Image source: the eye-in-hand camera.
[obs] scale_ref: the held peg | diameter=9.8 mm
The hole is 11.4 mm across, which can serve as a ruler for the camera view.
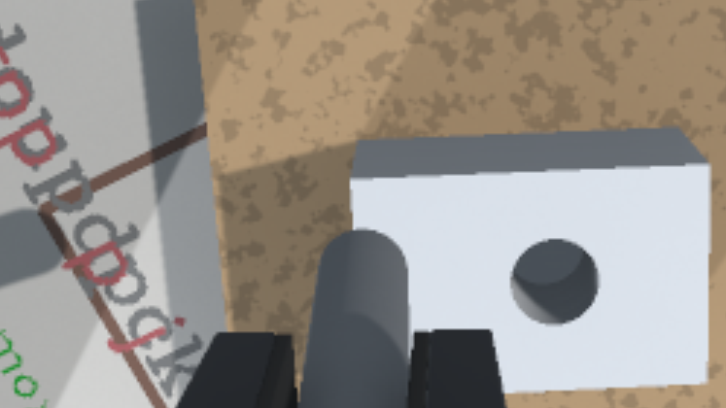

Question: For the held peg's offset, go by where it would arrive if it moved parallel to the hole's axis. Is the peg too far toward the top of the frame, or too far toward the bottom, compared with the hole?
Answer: Too far toward the top

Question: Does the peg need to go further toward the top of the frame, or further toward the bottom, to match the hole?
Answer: Further toward the bottom

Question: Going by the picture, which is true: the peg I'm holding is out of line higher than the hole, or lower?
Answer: higher

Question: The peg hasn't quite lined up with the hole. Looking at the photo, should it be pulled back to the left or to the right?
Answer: It should be pulled back to the right.

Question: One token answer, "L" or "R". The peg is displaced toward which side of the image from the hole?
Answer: L

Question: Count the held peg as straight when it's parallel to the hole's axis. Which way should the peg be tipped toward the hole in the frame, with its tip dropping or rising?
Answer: dropping

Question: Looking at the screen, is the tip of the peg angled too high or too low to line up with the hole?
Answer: Too high
